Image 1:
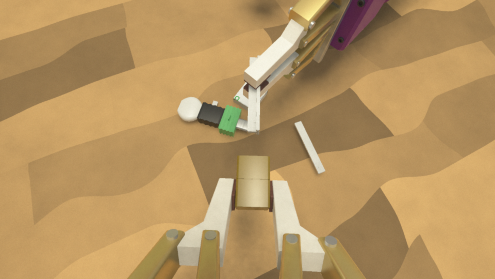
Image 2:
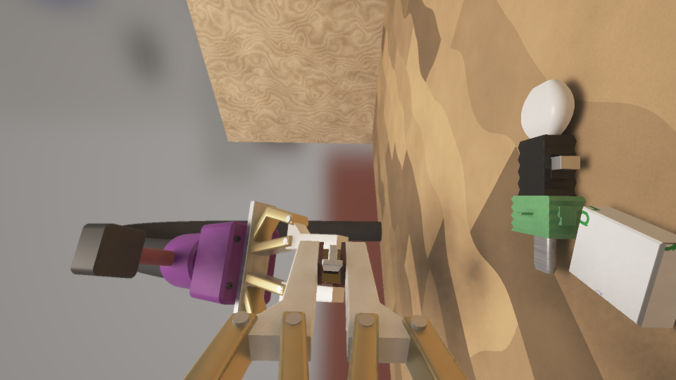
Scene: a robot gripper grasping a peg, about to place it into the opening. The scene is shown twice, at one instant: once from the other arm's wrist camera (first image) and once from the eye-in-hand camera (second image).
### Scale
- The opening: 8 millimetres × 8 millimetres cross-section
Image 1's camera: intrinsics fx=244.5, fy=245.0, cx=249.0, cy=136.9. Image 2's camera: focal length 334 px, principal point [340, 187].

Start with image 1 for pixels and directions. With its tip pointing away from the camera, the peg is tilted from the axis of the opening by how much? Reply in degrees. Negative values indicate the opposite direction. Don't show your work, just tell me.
0
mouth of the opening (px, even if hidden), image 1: [253, 160]
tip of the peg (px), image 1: [253, 132]
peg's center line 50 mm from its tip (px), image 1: [254, 62]
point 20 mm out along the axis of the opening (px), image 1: [254, 127]
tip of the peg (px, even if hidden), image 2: [331, 263]
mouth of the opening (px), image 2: [331, 266]
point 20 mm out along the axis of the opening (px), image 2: [331, 264]
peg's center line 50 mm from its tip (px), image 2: [332, 255]
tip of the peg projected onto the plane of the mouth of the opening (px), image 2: [331, 265]
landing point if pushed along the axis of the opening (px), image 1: [252, 160]
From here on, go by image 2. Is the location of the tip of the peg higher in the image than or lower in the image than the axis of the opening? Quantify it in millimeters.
0 mm
